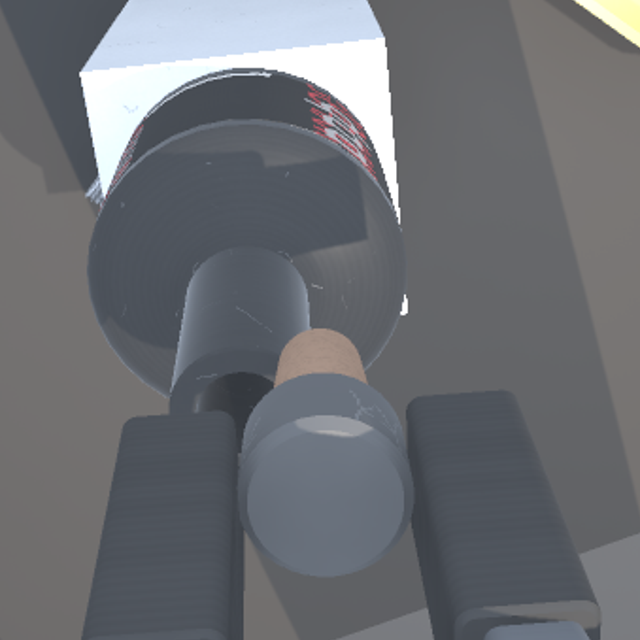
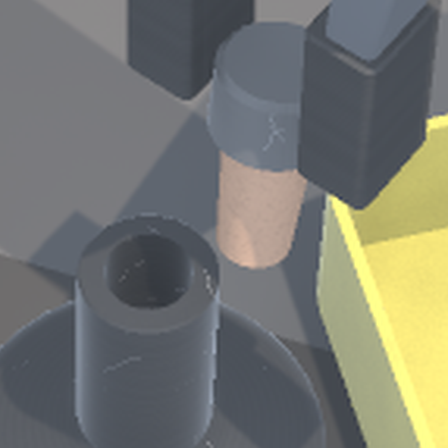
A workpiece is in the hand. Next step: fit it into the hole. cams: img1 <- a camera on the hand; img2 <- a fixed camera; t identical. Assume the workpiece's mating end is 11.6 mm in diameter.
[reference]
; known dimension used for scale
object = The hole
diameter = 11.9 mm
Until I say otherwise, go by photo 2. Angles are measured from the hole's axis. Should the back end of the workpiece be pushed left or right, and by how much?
Left, 3°
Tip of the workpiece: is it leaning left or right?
Left.
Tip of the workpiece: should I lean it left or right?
Right.
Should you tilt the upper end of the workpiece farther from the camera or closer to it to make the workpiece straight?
closer
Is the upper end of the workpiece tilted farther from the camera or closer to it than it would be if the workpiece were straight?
farther
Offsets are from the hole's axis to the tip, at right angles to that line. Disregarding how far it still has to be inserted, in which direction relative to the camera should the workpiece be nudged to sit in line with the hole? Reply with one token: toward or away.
toward
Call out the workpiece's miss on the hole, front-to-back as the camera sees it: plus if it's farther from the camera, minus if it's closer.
+1.7 mm
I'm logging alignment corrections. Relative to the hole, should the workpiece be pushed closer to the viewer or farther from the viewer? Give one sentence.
It should be pushed closer to the viewer.
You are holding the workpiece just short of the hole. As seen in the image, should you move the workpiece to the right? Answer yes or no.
No
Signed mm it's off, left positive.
-13.5 mm
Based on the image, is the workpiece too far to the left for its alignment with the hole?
No
